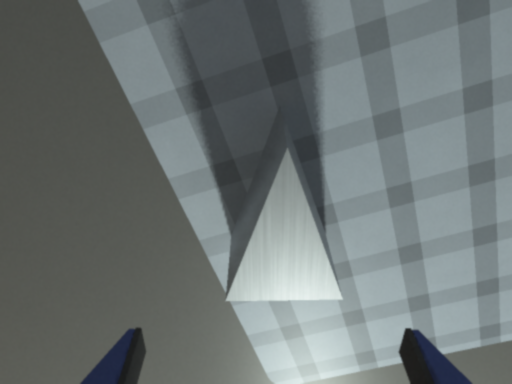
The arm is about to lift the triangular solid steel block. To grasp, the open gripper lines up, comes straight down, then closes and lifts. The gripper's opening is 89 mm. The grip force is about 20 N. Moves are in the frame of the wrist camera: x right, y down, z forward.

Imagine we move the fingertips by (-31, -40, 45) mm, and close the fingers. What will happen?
A finger hits the triangular solid steel block on the way in.

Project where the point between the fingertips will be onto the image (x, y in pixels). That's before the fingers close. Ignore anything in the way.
(202, 215)

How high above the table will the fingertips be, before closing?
13 mm
